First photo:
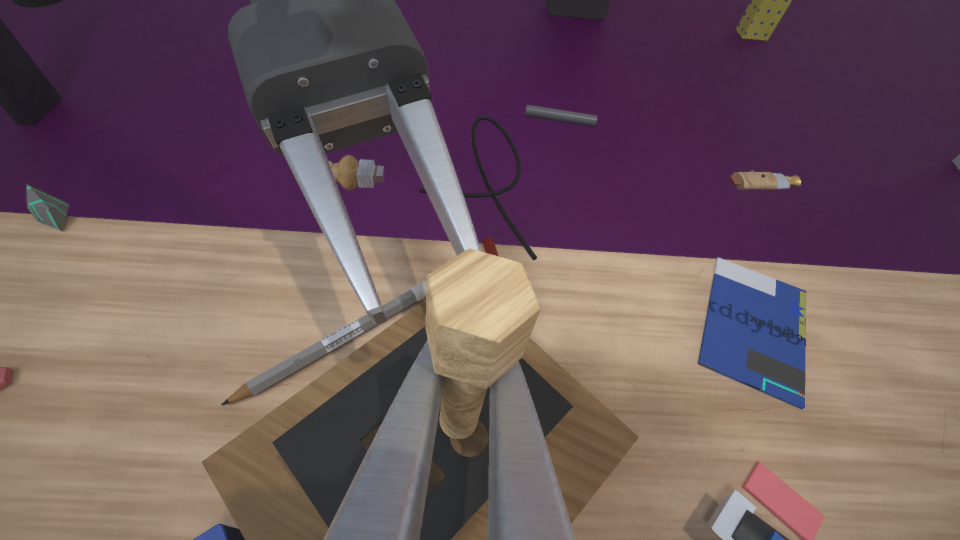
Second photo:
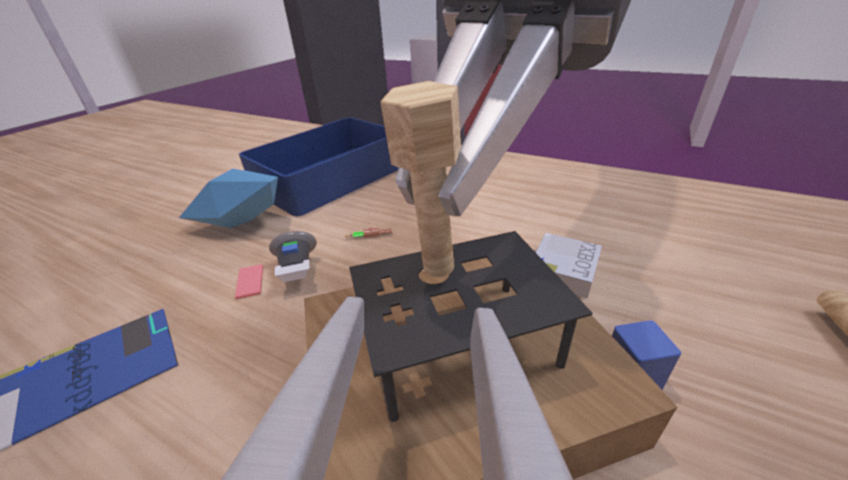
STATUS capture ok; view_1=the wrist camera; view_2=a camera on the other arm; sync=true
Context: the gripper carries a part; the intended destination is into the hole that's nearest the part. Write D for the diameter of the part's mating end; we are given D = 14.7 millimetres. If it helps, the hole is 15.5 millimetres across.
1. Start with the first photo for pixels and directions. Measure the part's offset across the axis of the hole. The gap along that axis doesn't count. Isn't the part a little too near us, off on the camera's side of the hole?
No

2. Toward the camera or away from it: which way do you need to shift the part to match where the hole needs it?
Toward

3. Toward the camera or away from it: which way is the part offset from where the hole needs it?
Away

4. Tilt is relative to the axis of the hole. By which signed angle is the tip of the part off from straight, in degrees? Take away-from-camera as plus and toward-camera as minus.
-4.2°

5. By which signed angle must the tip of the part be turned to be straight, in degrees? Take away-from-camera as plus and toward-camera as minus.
+4.2°

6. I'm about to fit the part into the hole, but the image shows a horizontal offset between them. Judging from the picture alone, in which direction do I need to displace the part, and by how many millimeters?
Right, 5.3 mm.
